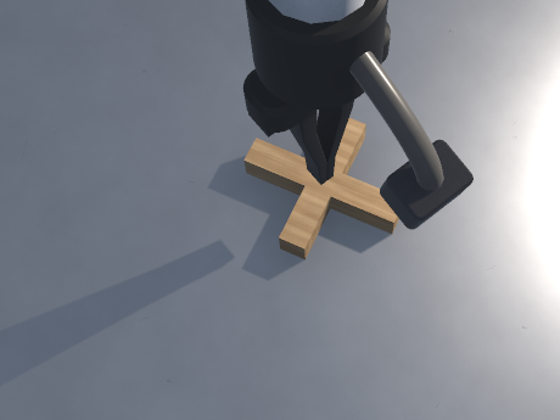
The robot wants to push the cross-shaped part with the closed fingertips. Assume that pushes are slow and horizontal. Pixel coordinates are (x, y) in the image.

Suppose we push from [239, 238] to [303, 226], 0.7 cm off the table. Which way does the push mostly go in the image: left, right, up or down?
right

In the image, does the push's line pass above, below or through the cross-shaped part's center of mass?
Below it

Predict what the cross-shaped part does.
It slides, and turns counterclockwise by about 15° (seen from above).
